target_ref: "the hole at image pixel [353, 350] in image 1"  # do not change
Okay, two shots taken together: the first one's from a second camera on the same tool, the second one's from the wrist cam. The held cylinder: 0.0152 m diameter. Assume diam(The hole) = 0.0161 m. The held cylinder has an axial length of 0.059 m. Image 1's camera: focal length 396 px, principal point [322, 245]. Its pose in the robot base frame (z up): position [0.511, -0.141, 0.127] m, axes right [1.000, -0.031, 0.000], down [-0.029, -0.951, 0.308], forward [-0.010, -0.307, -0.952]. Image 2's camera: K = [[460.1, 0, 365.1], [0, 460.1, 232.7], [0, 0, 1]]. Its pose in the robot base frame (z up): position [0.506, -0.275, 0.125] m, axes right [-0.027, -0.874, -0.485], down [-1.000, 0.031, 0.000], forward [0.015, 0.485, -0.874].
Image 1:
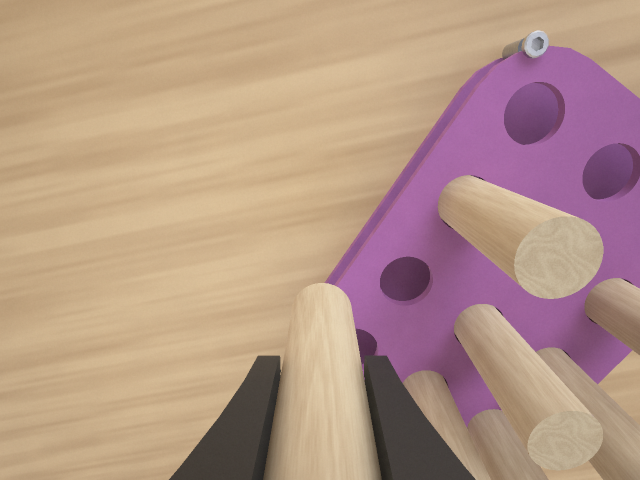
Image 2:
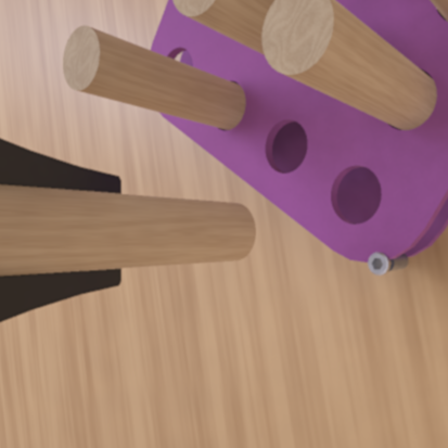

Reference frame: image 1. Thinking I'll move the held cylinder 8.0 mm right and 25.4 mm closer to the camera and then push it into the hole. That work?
No. That move goes the wrong way. Swing the held cylinder's rear end 2.4° farther from the camera, pivoting on its tip. Shift the held cylinder 8.0 mm right and 25.4 mm farther from the camera. Then guide it straight in.
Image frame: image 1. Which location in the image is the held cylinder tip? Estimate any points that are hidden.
[321, 311]
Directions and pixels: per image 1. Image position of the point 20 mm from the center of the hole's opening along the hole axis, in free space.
[358, 391]
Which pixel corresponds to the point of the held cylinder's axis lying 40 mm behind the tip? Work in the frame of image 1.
[322, 420]
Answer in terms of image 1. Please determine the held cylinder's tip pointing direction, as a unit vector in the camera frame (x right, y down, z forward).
[0.00, -0.27, 0.96]
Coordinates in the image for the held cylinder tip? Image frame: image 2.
[234, 231]
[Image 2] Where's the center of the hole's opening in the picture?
[355, 194]
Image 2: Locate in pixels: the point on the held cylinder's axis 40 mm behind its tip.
[71, 230]
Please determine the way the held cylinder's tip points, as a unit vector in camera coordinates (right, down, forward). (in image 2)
[0.52, 0.00, 0.85]
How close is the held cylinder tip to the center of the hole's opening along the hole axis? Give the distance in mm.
20.2 mm
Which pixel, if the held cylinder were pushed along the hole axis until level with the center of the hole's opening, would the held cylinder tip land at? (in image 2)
[284, 232]
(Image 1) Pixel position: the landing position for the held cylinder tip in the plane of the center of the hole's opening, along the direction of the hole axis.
[321, 279]
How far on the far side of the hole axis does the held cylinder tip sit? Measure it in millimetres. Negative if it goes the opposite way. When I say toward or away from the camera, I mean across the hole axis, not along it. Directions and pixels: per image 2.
23.8
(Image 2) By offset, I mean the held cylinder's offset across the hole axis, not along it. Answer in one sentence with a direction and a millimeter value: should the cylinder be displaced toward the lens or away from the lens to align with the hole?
It should be displaced 23.8 mm toward the lens.
